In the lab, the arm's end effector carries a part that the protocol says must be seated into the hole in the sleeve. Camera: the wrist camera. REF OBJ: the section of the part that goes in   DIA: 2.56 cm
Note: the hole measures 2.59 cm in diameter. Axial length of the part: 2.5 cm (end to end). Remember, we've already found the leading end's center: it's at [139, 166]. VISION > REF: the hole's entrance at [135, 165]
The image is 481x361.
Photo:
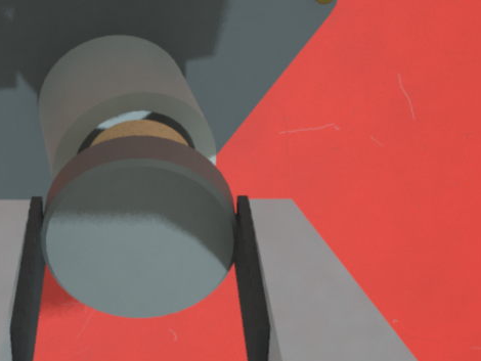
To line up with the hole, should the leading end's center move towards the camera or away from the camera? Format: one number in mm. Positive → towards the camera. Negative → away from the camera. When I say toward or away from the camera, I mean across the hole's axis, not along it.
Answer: -1
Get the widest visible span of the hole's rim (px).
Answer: 125 px
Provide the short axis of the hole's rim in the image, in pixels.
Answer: 103 px
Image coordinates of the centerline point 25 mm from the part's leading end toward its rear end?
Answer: [139, 243]
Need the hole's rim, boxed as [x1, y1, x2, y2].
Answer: [73, 111, 196, 217]
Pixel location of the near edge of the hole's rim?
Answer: [117, 115]
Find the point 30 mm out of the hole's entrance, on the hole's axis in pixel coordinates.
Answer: [167, 256]
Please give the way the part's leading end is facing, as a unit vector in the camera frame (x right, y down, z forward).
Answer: [0.00, -0.42, 0.91]
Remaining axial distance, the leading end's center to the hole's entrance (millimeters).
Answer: 2 mm
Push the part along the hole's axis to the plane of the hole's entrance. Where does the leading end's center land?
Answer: [137, 160]
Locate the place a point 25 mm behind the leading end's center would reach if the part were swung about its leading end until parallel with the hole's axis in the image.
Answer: [166, 240]
